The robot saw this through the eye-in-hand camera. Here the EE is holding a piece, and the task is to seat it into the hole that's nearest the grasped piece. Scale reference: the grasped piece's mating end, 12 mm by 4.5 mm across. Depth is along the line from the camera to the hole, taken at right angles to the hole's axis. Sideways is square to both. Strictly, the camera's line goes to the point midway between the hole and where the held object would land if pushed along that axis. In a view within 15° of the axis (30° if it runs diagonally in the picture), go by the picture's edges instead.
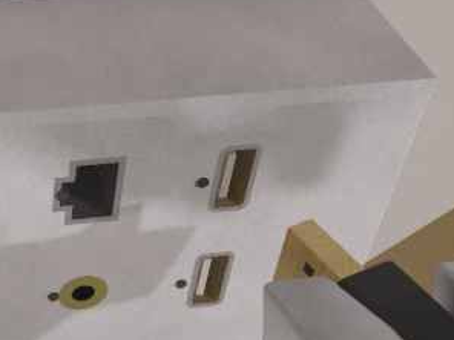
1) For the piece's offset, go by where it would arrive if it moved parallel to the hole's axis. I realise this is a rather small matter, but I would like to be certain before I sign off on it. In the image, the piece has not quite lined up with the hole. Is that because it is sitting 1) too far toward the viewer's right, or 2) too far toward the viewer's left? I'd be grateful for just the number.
1
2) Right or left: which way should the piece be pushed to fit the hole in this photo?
It should be pushed to the left.
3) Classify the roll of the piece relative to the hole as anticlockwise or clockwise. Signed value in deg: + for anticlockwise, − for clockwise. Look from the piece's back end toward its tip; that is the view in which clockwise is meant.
0
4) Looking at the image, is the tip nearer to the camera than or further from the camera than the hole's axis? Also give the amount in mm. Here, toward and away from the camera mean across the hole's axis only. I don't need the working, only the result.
nearer, 2.0 mm
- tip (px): (290, 251)
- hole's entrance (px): (234, 179)
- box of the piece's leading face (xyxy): [270, 217, 312, 283]
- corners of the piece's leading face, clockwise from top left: (286, 226), (312, 217), (294, 273), (270, 283)
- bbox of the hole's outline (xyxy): [212, 148, 257, 208]
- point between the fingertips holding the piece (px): (381, 318)
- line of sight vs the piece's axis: 63°
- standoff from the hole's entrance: 19.2 mm
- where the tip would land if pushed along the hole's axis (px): (244, 164)
